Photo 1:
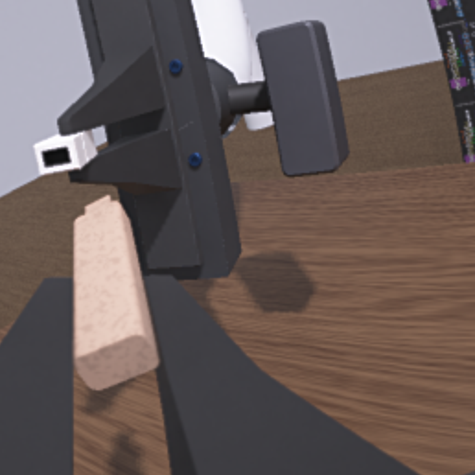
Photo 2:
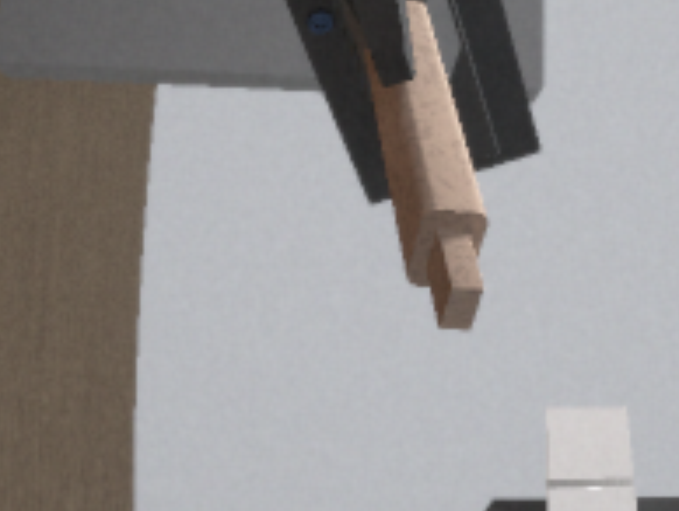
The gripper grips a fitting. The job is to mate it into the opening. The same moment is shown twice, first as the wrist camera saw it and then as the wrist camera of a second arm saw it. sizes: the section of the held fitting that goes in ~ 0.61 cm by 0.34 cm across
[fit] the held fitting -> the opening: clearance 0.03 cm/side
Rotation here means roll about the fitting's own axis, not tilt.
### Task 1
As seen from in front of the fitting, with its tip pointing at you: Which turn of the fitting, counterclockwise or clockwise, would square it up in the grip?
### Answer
counterclockwise
